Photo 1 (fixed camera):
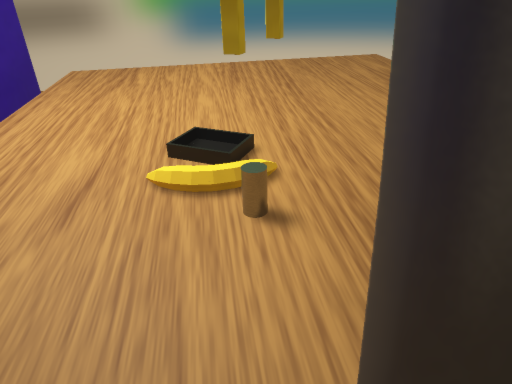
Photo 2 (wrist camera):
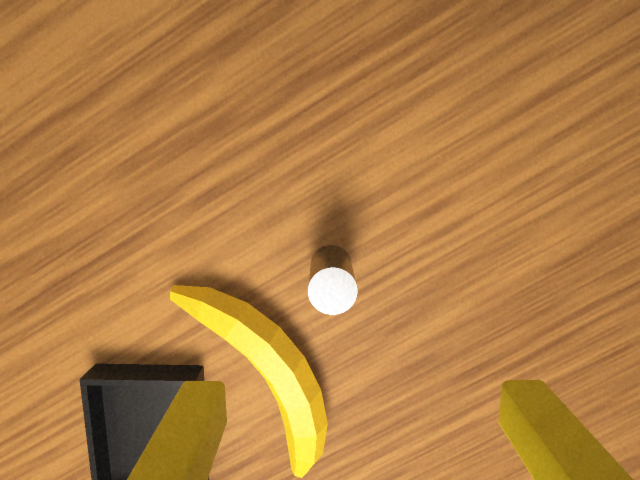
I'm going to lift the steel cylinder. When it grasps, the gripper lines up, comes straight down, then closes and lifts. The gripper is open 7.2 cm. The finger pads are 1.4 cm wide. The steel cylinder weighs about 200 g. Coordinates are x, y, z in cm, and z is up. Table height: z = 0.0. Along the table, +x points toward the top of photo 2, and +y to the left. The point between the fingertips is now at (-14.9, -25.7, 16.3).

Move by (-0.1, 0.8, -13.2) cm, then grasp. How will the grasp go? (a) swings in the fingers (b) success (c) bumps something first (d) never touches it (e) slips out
b

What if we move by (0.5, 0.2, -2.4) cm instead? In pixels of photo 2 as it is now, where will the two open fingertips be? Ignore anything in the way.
(234, 344) and (464, 344)

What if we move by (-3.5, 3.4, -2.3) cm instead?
(144, 455) and (359, 455)
